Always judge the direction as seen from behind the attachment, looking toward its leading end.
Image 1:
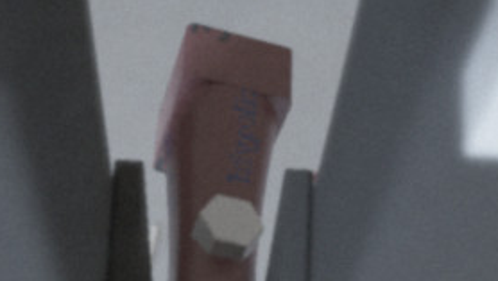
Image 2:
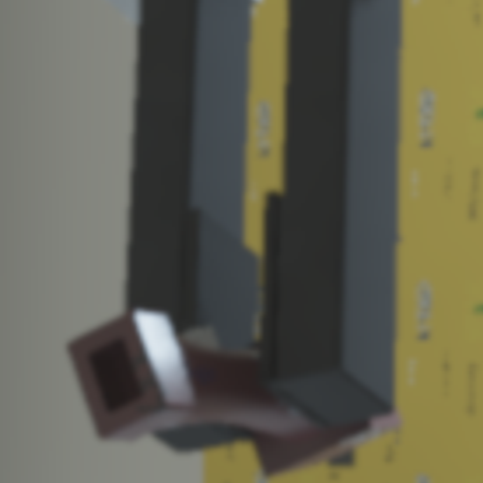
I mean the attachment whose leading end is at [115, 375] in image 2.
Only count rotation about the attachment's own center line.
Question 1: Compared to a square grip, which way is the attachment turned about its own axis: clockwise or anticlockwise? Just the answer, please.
Clockwise
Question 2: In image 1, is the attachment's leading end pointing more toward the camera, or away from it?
Away
